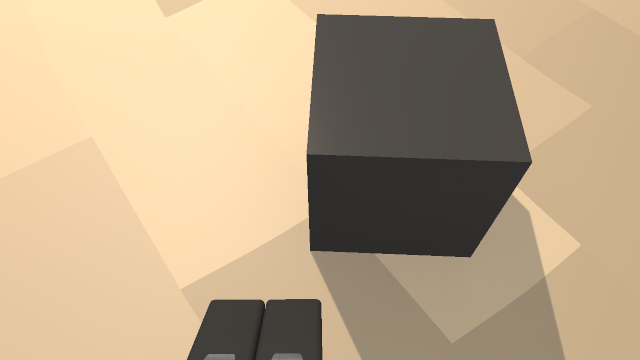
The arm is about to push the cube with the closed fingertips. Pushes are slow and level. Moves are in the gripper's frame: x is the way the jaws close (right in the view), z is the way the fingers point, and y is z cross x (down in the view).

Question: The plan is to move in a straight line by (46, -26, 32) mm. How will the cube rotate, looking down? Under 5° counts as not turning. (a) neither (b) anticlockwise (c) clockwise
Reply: b

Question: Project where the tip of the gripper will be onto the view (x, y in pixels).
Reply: (463, 146)

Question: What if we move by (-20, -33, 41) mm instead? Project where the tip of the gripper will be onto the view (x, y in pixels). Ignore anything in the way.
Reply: (201, 114)

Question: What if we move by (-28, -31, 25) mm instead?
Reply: (147, 133)
